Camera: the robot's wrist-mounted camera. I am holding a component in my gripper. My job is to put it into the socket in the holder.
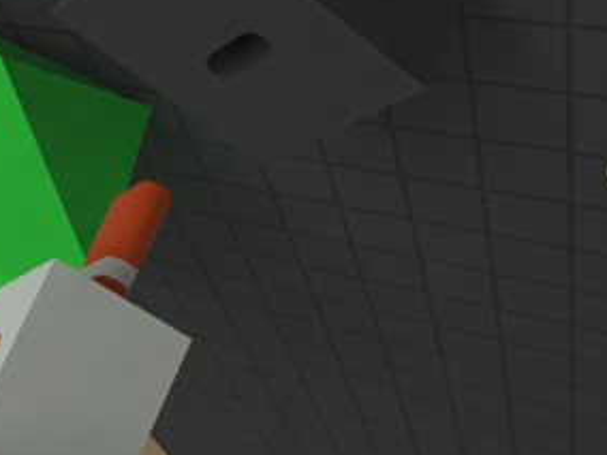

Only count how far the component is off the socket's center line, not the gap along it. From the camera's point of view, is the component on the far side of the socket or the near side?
The far side
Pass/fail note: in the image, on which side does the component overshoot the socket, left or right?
Left
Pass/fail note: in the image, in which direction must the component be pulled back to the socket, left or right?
Right
